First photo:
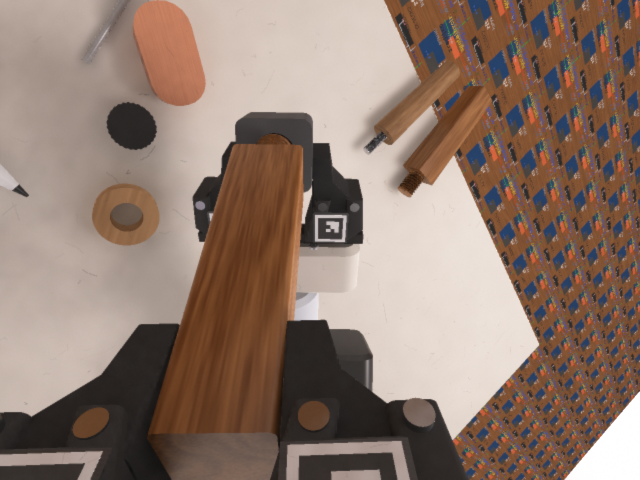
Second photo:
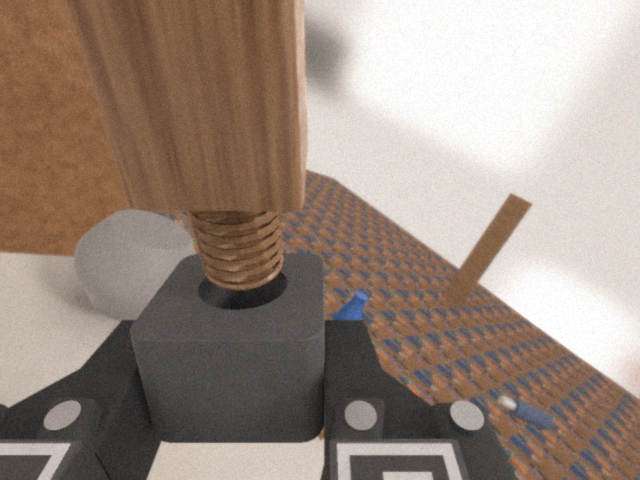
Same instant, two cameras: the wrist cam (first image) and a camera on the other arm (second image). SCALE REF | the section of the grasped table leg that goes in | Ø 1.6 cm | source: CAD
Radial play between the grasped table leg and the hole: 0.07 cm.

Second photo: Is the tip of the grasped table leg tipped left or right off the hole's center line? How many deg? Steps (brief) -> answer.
Tip at (244, 264)
30 mm back along its center line: (222, 113)
If it were straight, that would be at (229, 103)
The difference has a component of 7.3 px left
At about 6.51 px/mm, that's 7.3 / 6.51 = 1.1 mm
Its back end leans asin(1.1 / 30) = 2° that way, so its tip points right
Final answer: Right, 2°

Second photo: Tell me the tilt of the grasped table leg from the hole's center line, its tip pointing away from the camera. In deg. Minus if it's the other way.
+14

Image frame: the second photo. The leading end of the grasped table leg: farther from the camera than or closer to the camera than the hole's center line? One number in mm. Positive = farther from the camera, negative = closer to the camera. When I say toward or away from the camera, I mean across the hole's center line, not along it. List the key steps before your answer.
The second photo: tip at (244, 264), hole at (243, 284)
The first photo: tip at (274, 151), hole at (274, 154)
Let g be the gap along the axis, d the offset away from the second photo's camera, and s the offset to the right in the second photo
s ≈ 0.5 mm
In the second photo it looks 4.0 mm out along the axis: 0.87 g + 0.5 d = 4.0
In the first photo it looks -0.9 mm out along the axis: 0.23 g - 0.74 d - 0.63 s = -0.9
Solving: g = 3.5 mm, d = 1.9 mm
Final answer: +1.9
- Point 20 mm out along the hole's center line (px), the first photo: (269, 165)
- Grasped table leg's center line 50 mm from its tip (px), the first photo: (261, 222)
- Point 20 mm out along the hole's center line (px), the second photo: (234, 186)
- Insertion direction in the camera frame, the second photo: [0.00, 0.92, 0.40]
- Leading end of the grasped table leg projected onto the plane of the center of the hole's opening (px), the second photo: (245, 279)
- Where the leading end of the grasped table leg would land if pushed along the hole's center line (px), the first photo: (274, 149)
